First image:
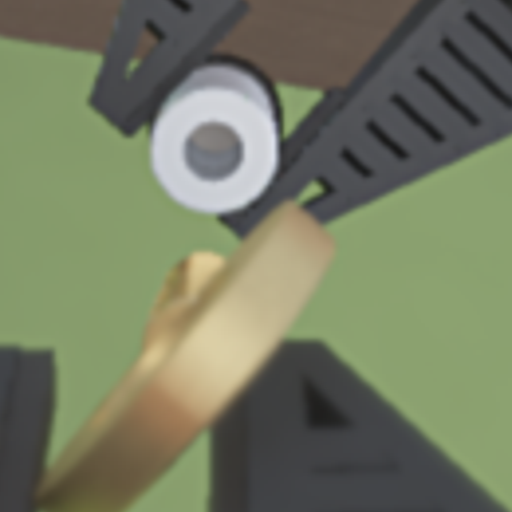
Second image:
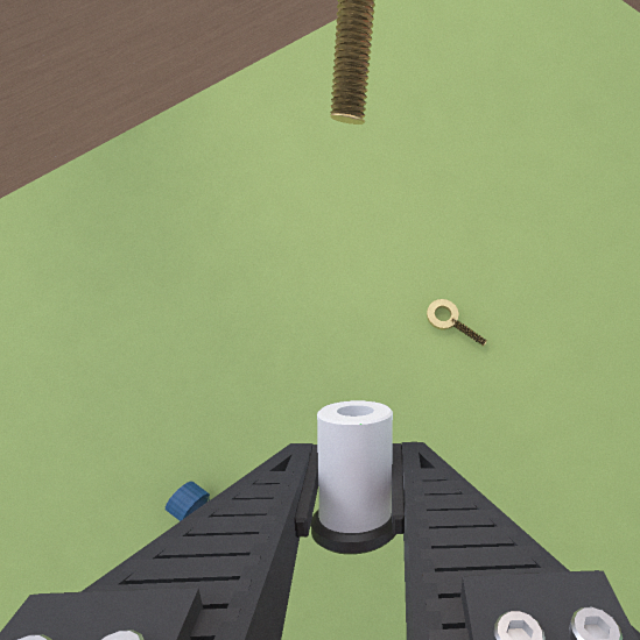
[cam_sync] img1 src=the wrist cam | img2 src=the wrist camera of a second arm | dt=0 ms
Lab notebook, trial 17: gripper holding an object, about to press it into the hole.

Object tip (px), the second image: [347, 120]
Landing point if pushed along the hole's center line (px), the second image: [349, 407]
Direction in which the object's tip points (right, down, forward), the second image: [-0.13, 0.96, 0.26]
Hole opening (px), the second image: [355, 410]
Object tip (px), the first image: [202, 290]
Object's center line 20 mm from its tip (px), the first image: [194, 328]
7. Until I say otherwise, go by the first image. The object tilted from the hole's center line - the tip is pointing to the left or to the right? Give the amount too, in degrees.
0 degrees
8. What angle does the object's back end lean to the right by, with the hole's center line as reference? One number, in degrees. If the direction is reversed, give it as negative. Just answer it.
0
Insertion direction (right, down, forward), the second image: [-0.03, 0.99, 0.17]
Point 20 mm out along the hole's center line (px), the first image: [210, 187]
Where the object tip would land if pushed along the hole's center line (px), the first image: [211, 170]
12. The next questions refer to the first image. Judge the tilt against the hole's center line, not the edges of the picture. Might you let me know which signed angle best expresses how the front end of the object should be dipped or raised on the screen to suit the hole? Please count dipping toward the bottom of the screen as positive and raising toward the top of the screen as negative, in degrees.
-8°
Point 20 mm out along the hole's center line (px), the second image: [355, 301]
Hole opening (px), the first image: [213, 151]
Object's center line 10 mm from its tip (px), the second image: [352, 54]
